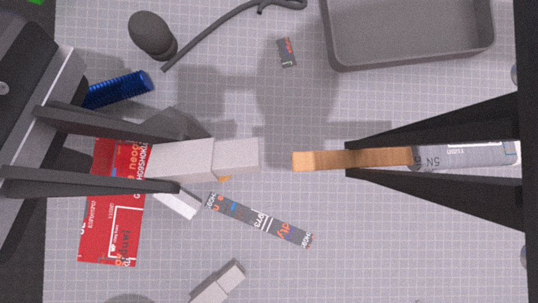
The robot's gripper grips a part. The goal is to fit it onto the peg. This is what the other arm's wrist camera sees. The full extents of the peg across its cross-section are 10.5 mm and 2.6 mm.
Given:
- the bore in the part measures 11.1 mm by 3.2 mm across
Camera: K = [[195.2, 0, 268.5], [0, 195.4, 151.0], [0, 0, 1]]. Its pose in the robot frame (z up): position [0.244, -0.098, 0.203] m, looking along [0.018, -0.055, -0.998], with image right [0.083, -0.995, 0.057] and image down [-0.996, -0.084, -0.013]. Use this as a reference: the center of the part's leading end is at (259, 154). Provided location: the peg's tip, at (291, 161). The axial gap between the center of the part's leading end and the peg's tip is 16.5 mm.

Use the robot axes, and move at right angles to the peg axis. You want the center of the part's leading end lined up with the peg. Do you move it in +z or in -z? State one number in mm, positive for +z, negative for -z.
+3.0

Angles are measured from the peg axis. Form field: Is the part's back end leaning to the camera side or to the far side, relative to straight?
The back end leans 12° to the far side.

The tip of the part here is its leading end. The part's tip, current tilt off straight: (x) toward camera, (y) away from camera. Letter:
x

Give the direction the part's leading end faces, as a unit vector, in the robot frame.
[0.19, -0.97, 0.12]

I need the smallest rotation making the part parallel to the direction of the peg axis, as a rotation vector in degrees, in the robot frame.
[12, 2, -4]

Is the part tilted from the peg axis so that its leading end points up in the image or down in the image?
up

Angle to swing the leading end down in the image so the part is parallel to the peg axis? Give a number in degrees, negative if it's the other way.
+3

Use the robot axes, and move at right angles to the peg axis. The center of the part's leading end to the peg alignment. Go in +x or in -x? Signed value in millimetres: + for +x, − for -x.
-4.5

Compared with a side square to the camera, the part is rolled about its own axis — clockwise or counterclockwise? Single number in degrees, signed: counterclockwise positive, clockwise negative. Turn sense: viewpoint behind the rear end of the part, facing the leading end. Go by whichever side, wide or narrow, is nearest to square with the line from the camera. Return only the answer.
+31

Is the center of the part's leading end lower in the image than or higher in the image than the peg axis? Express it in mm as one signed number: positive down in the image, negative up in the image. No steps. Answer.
-4.7

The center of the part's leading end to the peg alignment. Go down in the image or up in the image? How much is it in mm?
4.7 mm down

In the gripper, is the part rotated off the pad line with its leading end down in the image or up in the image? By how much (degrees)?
8 degrees up

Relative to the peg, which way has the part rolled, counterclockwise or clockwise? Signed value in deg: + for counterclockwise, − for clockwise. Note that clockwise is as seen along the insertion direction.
+24

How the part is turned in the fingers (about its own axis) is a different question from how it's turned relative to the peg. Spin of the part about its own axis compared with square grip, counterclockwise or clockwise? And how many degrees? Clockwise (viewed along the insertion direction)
11 degrees counterclockwise

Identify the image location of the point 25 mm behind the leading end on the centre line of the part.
(212, 159)

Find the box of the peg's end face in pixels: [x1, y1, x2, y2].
[290, 153, 292, 170]

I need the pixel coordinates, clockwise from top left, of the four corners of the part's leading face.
(257, 136), (260, 145), (261, 172), (258, 164)

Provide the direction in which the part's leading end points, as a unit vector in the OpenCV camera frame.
[0.99, -0.11, -0.06]

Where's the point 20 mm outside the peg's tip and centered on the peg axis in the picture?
(253, 163)

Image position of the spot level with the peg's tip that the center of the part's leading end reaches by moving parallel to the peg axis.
(290, 153)
